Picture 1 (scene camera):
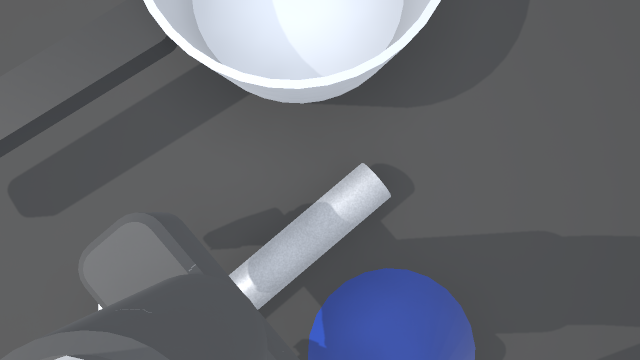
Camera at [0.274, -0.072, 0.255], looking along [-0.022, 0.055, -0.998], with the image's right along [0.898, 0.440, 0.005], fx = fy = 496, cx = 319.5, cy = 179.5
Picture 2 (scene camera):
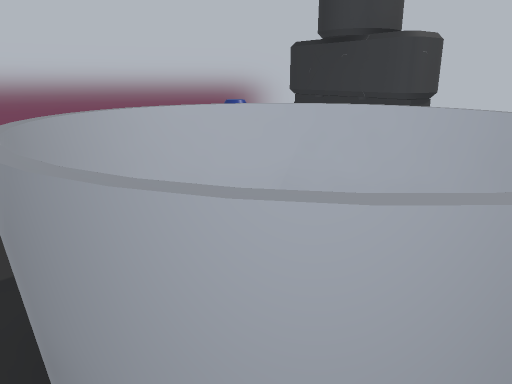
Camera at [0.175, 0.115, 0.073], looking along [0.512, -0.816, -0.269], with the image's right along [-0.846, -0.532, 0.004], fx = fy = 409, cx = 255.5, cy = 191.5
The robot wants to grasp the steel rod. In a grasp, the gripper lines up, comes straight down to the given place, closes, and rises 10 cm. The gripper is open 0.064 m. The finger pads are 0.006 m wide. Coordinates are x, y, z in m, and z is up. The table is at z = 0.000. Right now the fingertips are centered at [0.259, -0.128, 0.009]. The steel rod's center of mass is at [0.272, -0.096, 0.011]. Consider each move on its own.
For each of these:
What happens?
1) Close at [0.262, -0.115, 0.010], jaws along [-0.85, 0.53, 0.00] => It's held firmly, and lifts cleanly.
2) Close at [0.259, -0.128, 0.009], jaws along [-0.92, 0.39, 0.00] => It's held firmly, and lifts cleanly.
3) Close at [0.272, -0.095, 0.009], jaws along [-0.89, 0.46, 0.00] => A finger hits the plastic cone on the way in.
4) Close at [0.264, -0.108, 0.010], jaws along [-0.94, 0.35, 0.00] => It's held firmly, and lifts cleanly.
